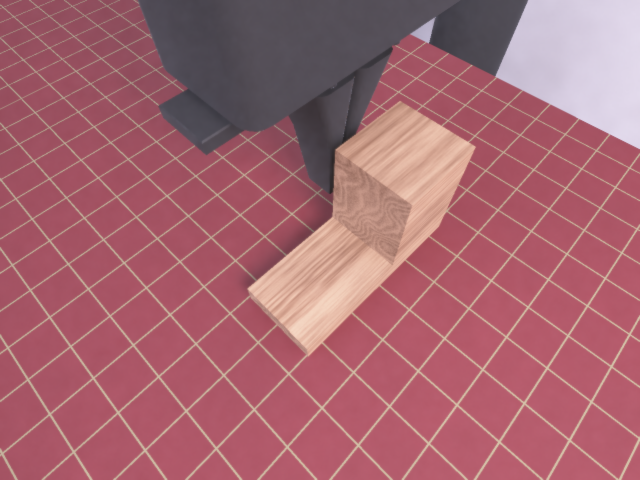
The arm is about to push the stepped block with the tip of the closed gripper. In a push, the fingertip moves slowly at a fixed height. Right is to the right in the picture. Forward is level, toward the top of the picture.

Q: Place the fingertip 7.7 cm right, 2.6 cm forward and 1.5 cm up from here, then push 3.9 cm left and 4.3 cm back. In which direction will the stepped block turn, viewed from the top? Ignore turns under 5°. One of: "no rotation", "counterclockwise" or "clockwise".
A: no rotation
